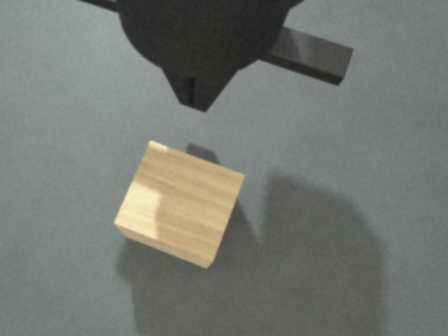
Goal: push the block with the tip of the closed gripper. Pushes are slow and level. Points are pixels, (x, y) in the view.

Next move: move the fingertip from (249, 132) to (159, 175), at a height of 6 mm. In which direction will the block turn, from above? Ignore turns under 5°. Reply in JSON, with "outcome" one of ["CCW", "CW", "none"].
{"outcome": "CCW"}
